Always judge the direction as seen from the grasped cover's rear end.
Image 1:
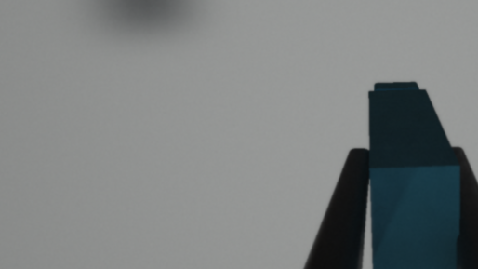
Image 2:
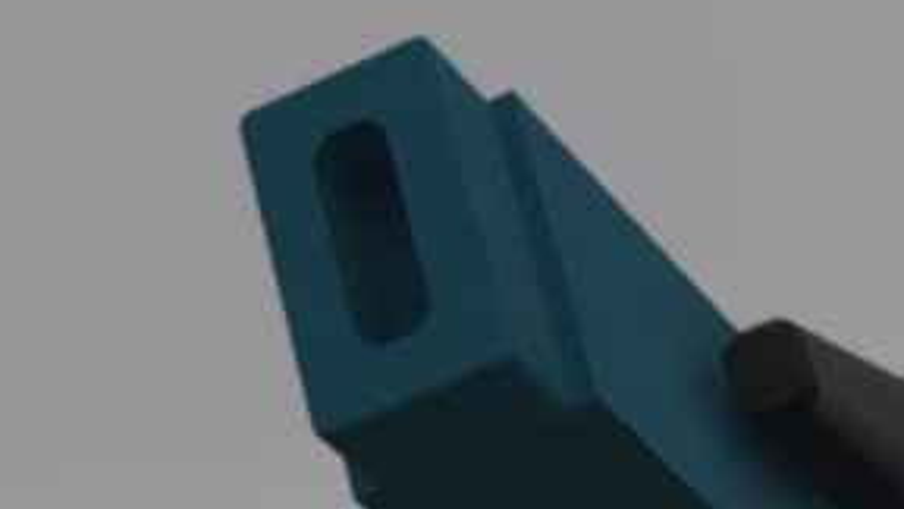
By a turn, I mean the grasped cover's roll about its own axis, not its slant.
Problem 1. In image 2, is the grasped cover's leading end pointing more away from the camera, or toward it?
toward
